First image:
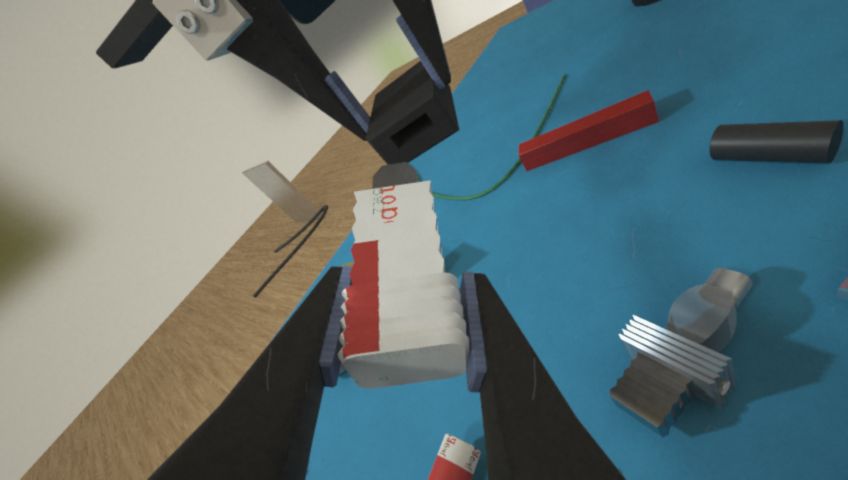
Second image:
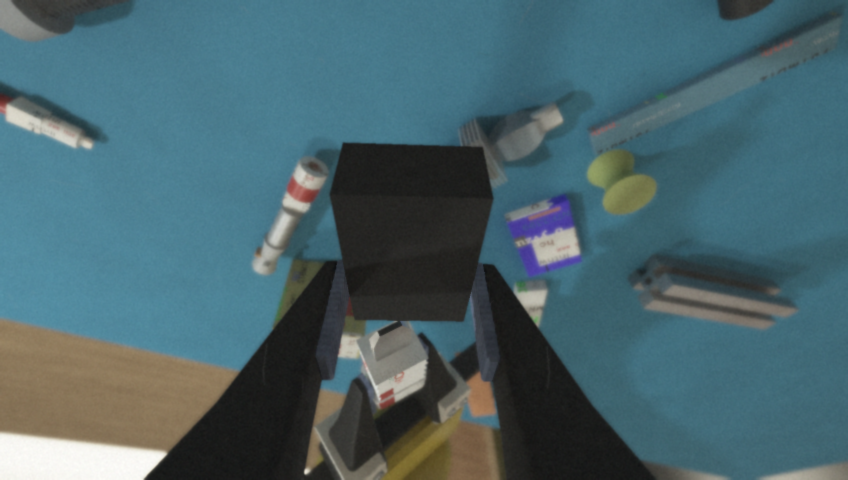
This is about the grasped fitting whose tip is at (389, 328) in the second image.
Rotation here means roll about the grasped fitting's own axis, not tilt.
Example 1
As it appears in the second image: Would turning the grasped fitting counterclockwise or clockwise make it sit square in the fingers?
counterclockwise
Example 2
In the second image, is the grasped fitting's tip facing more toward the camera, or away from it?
toward
